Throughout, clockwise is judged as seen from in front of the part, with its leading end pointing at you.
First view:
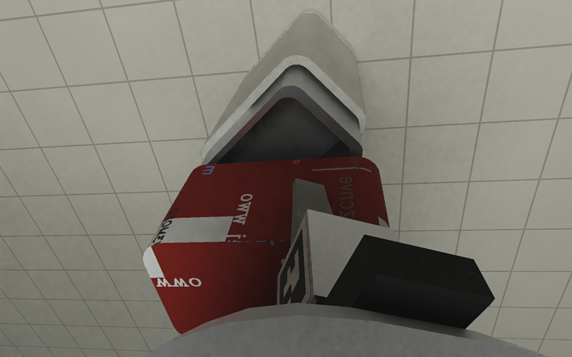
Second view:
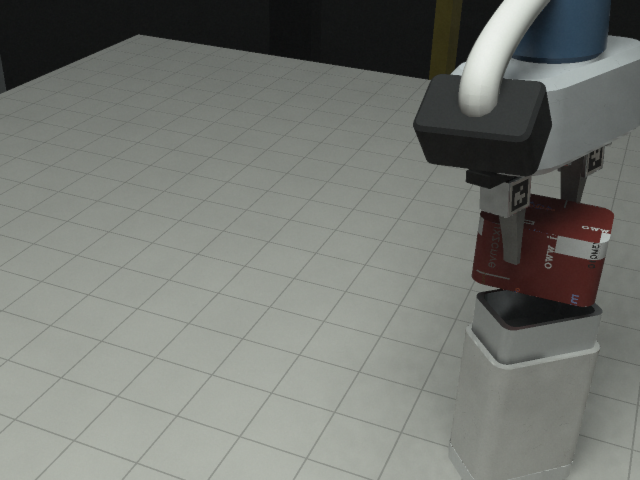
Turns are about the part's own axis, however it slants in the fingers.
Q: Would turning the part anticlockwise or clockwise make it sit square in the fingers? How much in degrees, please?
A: Anticlockwise, 24°
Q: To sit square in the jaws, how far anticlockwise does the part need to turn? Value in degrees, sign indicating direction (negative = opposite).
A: 24
